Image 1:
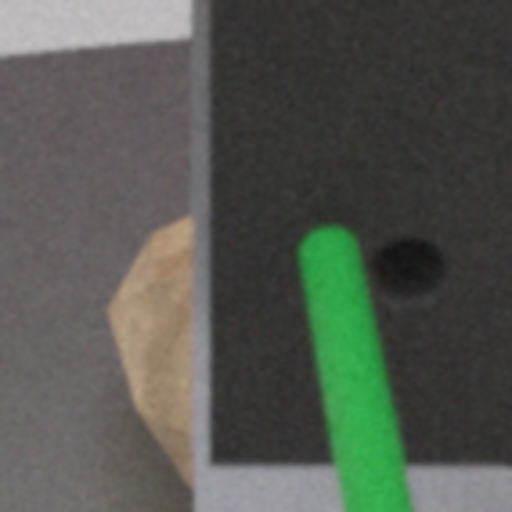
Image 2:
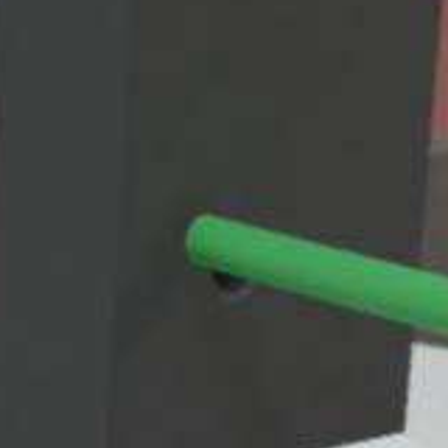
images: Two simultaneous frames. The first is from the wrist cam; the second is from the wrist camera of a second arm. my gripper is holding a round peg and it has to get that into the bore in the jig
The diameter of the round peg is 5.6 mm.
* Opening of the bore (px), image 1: (407, 272)
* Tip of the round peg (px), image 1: (328, 251)
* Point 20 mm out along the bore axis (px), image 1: (429, 403)
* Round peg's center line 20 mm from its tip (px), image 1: (356, 392)
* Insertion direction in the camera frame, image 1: [-0.02, -0.72, 0.69]
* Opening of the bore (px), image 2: (237, 263)
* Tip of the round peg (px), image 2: (202, 239)
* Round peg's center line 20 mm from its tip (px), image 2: (341, 277)
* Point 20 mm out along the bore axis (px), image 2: (366, 293)
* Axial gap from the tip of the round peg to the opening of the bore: 2 mm
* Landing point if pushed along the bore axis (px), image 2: (190, 237)
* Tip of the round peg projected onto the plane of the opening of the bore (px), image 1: (327, 240)

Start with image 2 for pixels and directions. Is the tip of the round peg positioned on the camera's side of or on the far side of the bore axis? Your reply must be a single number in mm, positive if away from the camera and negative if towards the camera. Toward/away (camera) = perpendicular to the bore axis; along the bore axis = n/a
-9

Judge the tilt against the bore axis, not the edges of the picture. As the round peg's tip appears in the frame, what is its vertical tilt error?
Tip tilted up

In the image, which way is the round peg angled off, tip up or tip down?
Tip up

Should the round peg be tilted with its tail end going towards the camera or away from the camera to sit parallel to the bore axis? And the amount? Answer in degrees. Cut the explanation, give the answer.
4 degrees towards

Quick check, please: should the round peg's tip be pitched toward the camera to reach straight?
No

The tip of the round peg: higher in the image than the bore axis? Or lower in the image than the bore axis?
Higher

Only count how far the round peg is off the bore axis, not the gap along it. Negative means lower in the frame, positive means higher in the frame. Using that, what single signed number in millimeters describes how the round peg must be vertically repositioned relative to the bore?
-2 mm

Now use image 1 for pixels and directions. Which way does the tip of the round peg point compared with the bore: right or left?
Left
